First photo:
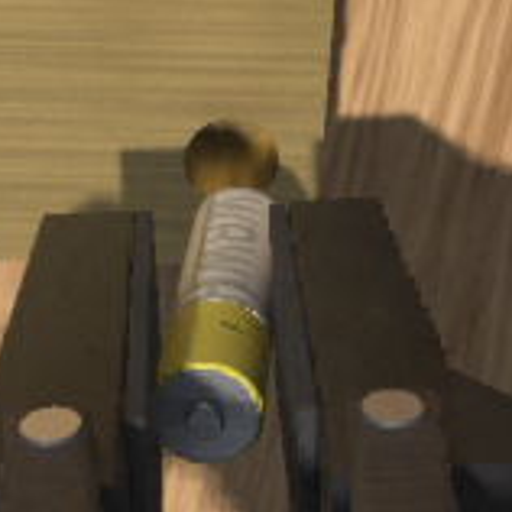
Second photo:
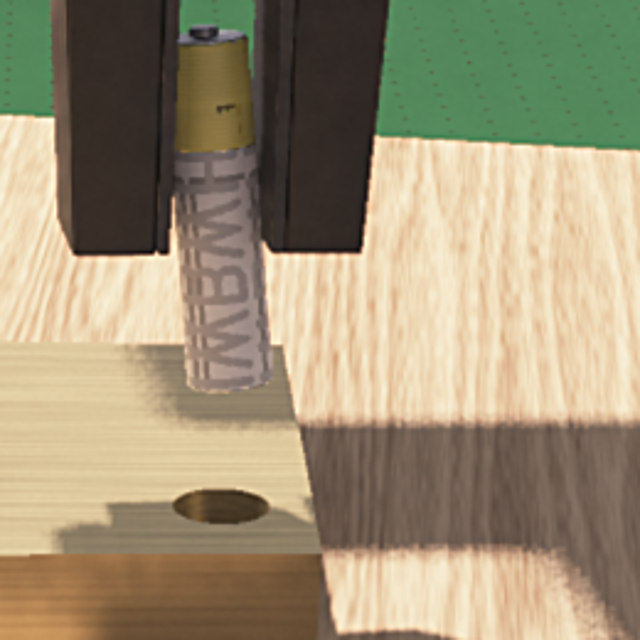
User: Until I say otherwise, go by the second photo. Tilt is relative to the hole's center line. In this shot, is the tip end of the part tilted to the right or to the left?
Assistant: It's tilted to the right.

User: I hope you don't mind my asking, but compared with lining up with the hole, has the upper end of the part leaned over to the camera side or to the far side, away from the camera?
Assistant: Far side
